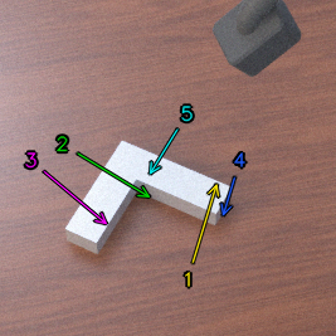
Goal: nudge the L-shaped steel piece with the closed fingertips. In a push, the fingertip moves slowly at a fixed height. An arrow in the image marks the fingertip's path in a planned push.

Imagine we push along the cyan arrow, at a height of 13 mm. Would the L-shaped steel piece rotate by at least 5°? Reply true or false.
false
